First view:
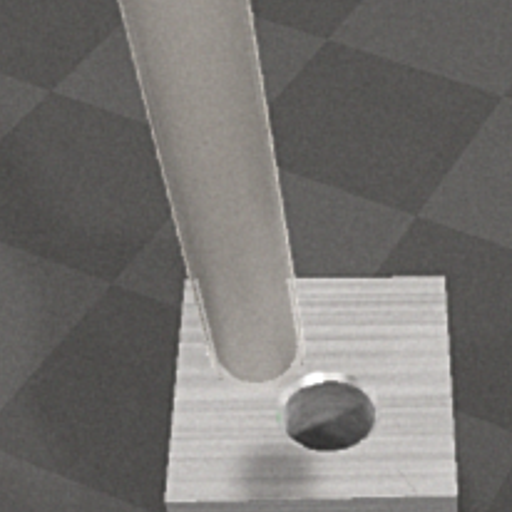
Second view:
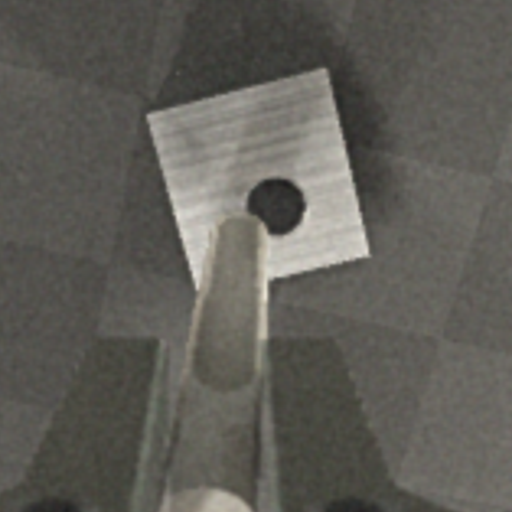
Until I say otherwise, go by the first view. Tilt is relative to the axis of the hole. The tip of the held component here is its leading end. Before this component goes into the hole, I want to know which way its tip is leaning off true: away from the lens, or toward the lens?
Away from the lens

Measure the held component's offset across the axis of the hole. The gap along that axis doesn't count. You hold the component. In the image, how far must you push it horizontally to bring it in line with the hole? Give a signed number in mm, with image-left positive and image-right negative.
-6.7 mm

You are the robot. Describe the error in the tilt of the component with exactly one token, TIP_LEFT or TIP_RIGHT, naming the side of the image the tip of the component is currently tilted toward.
TIP_RIGHT

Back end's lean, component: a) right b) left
b

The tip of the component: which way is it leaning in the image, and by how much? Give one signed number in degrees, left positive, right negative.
-2.0°
